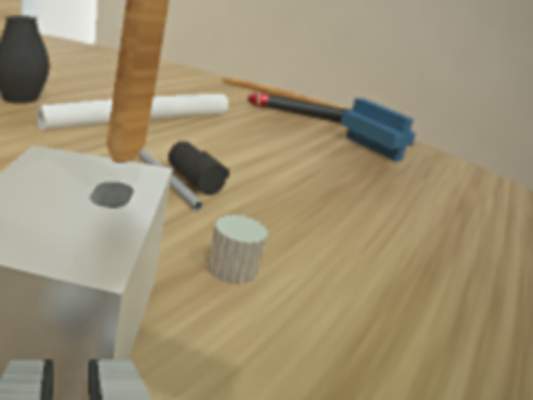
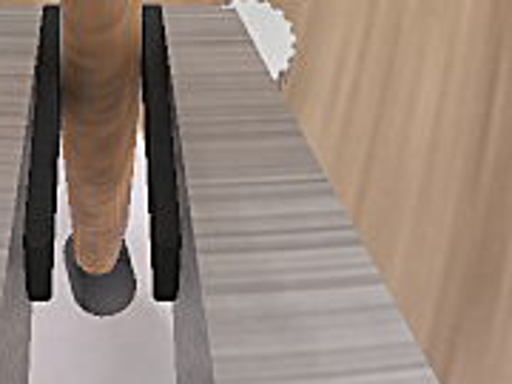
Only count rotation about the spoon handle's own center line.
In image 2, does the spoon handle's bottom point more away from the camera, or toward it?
Away
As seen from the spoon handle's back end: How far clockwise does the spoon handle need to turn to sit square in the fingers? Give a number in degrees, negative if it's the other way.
-17.1
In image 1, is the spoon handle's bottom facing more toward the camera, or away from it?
Away
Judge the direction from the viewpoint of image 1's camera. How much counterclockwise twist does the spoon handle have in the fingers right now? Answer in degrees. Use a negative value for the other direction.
-17.1
